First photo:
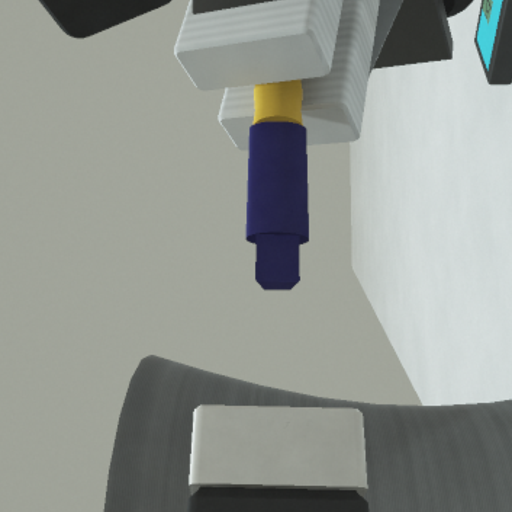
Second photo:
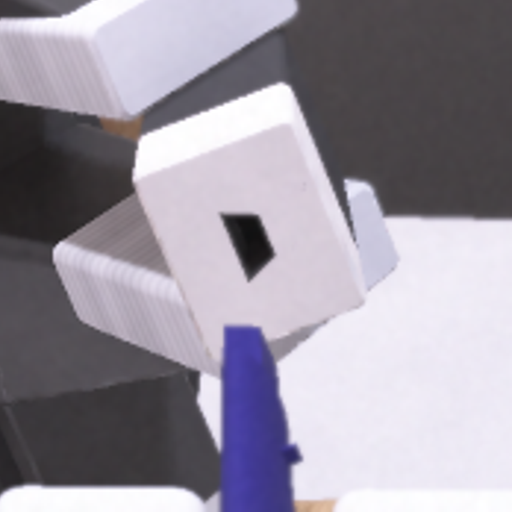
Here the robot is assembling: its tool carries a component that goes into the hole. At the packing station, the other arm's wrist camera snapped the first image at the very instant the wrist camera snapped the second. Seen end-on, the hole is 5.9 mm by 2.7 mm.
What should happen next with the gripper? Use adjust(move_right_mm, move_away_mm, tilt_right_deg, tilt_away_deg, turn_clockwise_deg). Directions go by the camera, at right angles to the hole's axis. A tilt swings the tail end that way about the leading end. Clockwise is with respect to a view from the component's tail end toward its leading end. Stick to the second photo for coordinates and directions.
adjust(0.1, 0.0, 0, 0, 0)
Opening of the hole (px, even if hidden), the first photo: x=276, y=427
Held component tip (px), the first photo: x=277, y=286
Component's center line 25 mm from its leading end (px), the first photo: x=277, y=117
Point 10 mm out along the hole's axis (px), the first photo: x=277, y=334
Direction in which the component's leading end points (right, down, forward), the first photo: [-0.02, 0.82, -0.57]
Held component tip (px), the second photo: x=253, y=352
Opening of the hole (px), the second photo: x=250, y=241
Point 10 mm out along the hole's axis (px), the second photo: x=252, y=306
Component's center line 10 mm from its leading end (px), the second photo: x=256, y=442
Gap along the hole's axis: 0.0159 m
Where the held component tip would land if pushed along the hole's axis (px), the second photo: x=249, y=241
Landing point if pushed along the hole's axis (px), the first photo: x=276, y=426
